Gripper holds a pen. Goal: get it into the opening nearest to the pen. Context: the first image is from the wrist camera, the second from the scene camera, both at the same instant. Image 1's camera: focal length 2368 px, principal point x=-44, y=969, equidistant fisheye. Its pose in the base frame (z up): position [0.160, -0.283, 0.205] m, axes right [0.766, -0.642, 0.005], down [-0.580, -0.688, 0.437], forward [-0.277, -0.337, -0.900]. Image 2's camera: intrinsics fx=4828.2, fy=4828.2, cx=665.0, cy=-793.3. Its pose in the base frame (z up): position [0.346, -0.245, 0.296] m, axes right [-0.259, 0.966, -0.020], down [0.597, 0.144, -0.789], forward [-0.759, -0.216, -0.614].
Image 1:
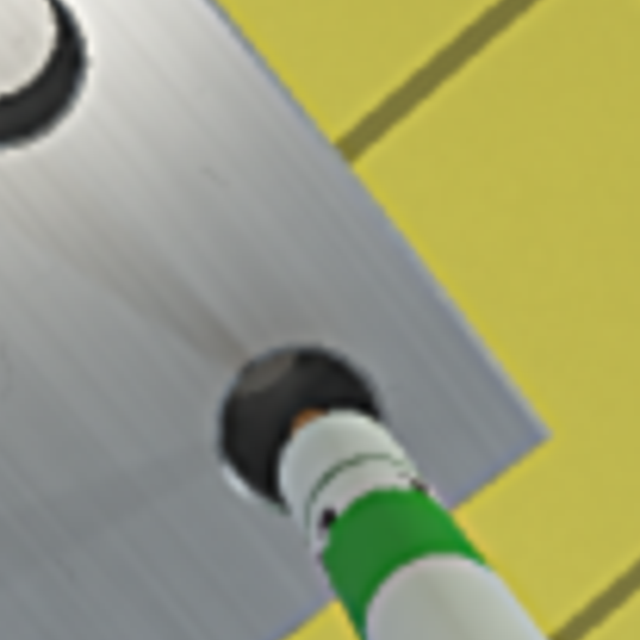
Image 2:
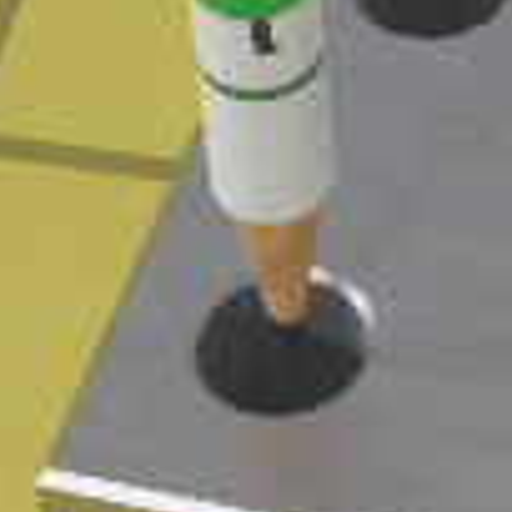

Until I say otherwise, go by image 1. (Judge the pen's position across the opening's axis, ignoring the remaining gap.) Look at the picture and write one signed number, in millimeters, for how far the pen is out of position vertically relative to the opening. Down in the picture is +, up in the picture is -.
-1.2 mm
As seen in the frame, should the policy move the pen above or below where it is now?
Below
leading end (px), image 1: x=302, y=414
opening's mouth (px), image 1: x=301, y=430
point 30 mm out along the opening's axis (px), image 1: x=373, y=545
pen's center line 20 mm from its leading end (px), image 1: x=347, y=483
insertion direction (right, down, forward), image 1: [0.00, -0.44, 0.90]
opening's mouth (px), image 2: x=282, y=340
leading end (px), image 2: x=291, y=350
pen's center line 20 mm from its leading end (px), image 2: x=270, y=147
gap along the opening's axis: 0.2 mm
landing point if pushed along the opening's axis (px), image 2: x=292, y=352
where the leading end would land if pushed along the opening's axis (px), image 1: x=301, y=413
